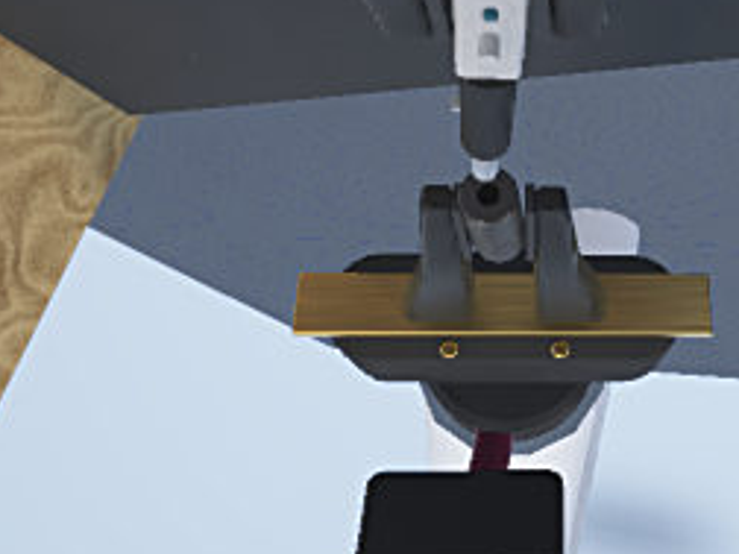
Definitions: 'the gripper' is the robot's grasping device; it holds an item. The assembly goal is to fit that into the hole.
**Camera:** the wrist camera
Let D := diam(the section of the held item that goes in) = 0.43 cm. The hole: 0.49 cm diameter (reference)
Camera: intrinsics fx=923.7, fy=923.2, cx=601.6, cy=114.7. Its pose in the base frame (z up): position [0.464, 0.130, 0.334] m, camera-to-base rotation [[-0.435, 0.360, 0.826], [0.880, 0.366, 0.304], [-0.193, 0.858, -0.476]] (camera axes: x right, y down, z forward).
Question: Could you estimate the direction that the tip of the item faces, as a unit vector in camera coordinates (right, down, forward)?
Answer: [-0.13, 0.41, 0.90]
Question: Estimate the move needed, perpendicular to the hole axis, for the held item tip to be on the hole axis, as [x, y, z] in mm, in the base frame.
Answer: [0.6, -1.9, -2.2]
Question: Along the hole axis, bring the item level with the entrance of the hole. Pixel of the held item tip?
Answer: [495, 207]
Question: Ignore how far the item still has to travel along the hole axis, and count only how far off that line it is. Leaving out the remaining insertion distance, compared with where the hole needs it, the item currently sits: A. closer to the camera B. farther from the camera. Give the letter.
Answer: A
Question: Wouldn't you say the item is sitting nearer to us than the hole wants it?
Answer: Yes
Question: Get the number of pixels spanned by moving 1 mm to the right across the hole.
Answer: 5.0
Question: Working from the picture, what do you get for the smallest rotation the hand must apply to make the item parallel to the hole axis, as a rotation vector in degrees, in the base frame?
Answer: [0, 2, 6]
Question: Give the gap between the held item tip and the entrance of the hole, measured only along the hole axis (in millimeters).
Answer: 21.4
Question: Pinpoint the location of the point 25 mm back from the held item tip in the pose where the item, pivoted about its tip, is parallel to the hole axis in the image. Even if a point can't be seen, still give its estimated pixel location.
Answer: [469, 113]
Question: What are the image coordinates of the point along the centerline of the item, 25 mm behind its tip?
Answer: [487, 113]
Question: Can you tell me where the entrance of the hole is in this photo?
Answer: [488, 195]
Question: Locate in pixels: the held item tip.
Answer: [485, 170]
